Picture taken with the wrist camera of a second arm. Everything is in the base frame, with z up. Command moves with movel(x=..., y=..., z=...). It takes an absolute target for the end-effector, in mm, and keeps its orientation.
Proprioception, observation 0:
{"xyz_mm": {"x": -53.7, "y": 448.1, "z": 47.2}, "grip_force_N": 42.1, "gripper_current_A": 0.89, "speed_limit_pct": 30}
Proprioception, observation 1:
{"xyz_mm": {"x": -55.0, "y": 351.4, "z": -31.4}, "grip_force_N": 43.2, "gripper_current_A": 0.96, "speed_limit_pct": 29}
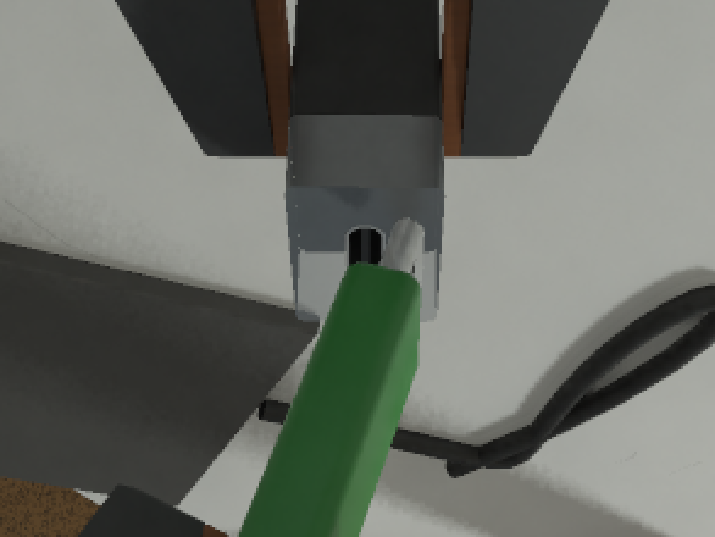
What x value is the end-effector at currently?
-55.0 mm
